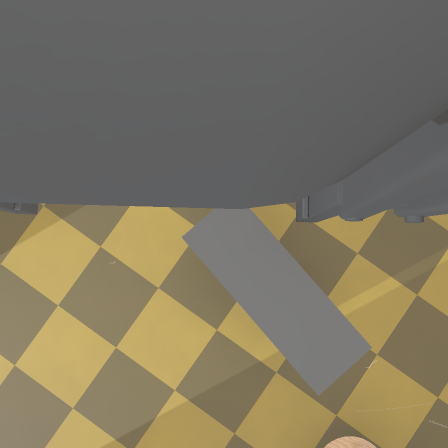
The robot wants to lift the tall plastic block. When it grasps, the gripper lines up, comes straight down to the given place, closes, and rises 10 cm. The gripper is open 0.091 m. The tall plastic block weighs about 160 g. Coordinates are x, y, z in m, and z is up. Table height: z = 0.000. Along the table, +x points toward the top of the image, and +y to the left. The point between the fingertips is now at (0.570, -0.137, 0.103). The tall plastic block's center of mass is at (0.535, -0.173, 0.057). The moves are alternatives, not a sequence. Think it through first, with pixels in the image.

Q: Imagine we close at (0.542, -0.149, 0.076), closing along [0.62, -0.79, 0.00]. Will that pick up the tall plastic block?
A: Open fingertips: (115, 337) and (292, 198)
Their height above the table: 0.076 m
Way in: clear.
The fingers overlap it by 0.037 m from their tips.
Width at the pads: 0.027 m
Once gripped, the pads press on it head-on.
Weight: about 160 g
Center of mass: (262, 283), 0.021 m horizontally from the middle of where it's gripped
The pads can hold that.
Answer: Yes

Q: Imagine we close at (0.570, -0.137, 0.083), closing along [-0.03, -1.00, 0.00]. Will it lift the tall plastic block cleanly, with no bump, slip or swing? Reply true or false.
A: Open fingertips: (59, 194) and (288, 201)
Their height above the table: 0.083 m
Way in: clear.
The fingers overlap it by 0.031 m from their tips.
They only catch its edge, so the first finger pushes it aside.
Answer: false

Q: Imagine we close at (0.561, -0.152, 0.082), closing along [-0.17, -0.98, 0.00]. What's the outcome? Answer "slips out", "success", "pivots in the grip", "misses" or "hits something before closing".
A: Open fingertips: (100, 199) and (326, 239)
Their height above the table: 0.082 m
Way in: clear.
The fingers overlap it by 0.031 m from their tips.
They meet a corner or a slope.
That's too steep for friction to hold.
Answer: slips out

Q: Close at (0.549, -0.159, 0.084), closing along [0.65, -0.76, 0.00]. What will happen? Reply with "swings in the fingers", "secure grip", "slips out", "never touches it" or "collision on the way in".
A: Open fingertips: (141, 327) and (318, 174)
Their height above the table: 0.084 m
Way in: clear.
The fingers overlap it by 0.029 m from their tips.
Width at the pads: 0.023 m
Once gripped, the pads press on it head-on.
Weight: about 160 g
Center of mass: (262, 283), 0.020 m horizontally from the middle of where it's gripped
The pads can hold that.
Answer: secure grip

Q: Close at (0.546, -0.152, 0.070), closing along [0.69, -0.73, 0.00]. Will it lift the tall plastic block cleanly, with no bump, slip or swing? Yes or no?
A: Open fingertips: (134, 333) and (292, 183)
Their height above the table: 0.070 m
Way in: clear.
The fingers overlap it by 0.044 m from their tips.
Width at the pads: 0.023 m
Once gripped, the pads press on it head-on.
Weight: about 160 g
Center of mass: (262, 283), 0.023 m horizontally from the middle of where it's gripped
The pads can hold that.
Answer: Yes
